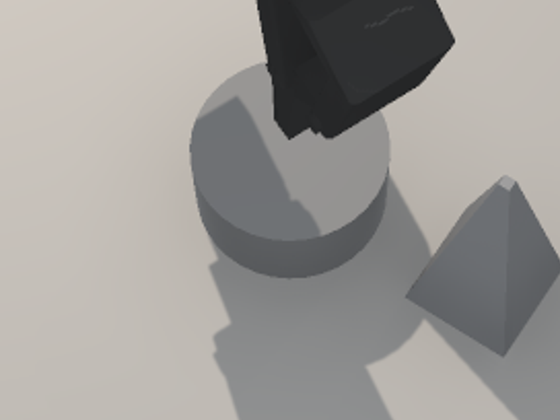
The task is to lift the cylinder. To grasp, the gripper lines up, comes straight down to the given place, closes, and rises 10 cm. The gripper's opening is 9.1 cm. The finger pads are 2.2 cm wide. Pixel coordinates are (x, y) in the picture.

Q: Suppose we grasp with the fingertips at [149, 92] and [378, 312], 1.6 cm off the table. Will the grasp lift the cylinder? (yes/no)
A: yes
